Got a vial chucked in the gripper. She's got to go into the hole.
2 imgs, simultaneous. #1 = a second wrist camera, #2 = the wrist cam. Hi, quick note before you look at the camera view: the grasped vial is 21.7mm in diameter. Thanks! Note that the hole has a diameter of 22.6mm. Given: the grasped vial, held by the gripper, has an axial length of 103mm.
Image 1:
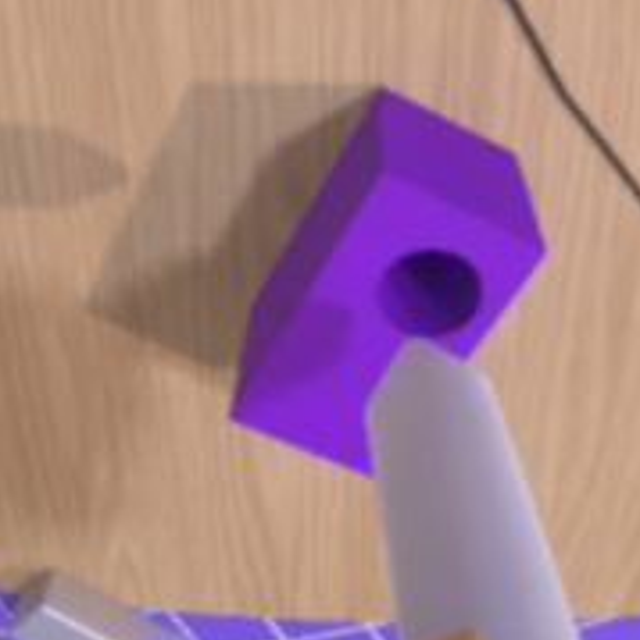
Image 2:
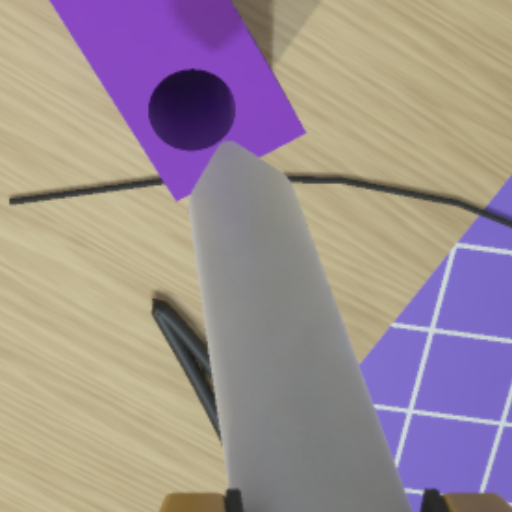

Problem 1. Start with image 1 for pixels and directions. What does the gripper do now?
Tilt the vial's rear end 6 degrees left and 4 degrees away from the camera, pivoting on its leading end. Shift the vial 3.5 mm right and 5.0 mm away from the camera. Then guide it straight in.
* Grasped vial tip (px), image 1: (415, 350)
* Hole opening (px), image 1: (429, 294)
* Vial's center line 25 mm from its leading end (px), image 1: (436, 432)
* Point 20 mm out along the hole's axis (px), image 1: (434, 352)
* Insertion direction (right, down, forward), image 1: [0.10, -0.41, 0.91]
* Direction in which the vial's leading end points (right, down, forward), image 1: [0.00, -0.33, 0.94]
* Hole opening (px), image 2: (191, 110)
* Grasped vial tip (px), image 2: (228, 151)
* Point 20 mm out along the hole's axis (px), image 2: (199, 144)
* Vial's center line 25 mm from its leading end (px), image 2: (247, 224)
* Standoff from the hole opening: 25.5 mm
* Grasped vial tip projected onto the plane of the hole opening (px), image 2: (215, 106)
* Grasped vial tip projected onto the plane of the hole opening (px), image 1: (411, 276)
